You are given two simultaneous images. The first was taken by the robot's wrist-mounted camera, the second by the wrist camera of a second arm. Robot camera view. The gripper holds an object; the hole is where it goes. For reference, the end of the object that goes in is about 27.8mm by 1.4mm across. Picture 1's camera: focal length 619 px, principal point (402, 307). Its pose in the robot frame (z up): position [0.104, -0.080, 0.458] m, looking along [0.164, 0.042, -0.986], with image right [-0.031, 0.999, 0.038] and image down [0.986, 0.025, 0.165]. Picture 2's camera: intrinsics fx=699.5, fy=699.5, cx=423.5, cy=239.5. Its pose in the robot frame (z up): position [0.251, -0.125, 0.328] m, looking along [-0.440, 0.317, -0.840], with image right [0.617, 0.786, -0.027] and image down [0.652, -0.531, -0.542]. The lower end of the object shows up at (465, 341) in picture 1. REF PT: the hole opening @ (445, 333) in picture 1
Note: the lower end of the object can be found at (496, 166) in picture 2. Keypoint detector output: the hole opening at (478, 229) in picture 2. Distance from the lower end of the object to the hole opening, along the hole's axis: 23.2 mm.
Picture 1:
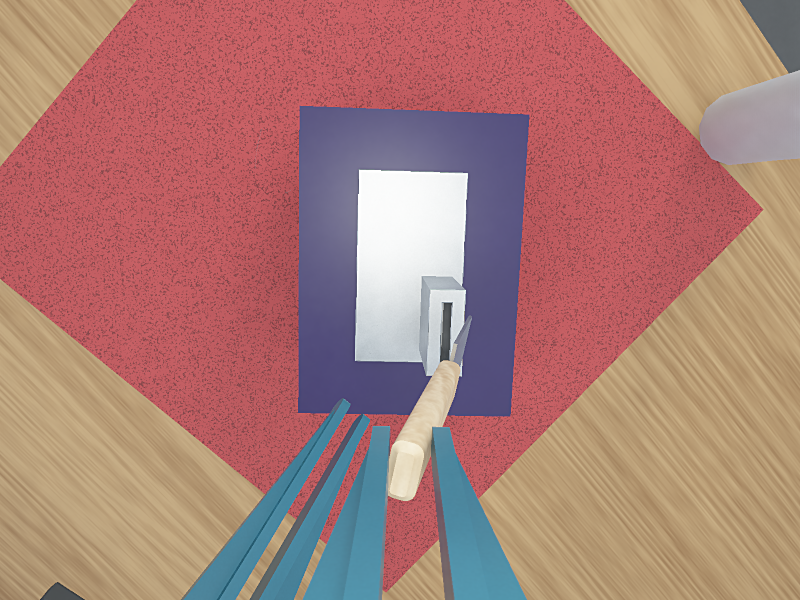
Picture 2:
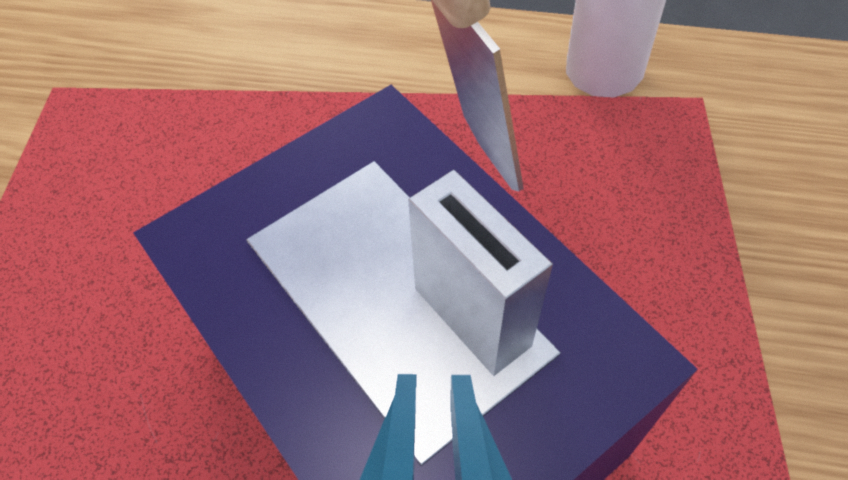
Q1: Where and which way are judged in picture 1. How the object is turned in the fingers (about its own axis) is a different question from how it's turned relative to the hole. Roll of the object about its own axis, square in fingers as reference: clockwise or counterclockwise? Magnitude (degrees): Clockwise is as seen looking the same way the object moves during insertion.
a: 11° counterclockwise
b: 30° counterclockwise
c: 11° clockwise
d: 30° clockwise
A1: c
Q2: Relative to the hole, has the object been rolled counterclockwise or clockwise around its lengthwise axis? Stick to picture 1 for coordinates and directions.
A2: Clockwise
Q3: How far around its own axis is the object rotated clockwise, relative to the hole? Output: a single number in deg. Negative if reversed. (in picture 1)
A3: 10
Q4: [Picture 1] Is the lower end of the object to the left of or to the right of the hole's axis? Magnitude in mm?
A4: Right, 6.7 mm
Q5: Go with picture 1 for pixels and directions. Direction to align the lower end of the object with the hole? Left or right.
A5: Left
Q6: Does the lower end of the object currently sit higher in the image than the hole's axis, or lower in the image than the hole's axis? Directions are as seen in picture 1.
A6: Higher
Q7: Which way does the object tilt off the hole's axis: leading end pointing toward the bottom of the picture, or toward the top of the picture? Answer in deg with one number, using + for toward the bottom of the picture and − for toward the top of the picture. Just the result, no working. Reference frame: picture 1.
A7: 0
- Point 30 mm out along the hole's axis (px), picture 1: (453, 347)
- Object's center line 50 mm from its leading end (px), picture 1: (451, 369)
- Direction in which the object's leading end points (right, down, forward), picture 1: [0.20, -0.17, 0.96]
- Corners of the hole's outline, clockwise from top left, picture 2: (438, 200), (450, 192), (519, 260), (507, 269)
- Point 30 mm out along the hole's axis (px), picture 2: (482, 165)
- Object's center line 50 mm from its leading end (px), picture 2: (468, 49)
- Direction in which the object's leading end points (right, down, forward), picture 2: [0.21, 0.39, 0.90]
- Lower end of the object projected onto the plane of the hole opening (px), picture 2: (491, 214)
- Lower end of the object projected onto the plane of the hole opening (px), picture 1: (459, 331)
